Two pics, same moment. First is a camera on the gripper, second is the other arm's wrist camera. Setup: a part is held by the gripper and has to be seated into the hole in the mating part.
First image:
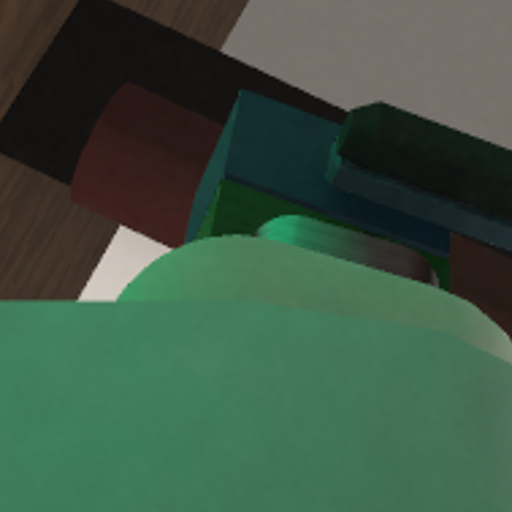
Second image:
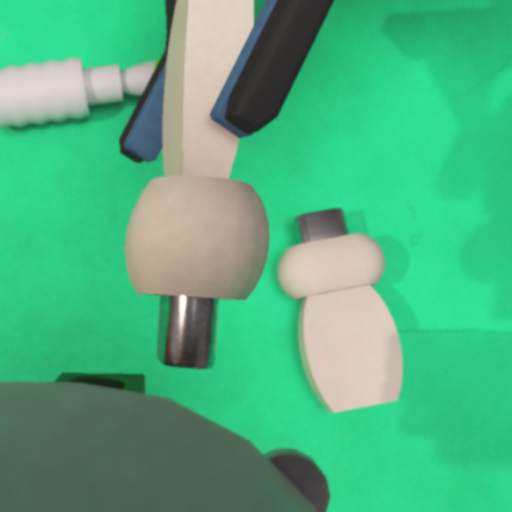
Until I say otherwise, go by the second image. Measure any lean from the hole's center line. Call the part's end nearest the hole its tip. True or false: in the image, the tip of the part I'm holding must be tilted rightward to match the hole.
True
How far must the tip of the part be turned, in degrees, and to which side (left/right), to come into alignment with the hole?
3.2 degrees, right
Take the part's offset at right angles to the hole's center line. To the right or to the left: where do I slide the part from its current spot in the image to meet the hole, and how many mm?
To the left, 11.5 mm
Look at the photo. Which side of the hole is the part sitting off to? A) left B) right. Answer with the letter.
B
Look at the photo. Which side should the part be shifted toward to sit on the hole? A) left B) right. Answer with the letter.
A
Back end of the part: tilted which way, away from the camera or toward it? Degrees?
Away from the camera, 4.2°
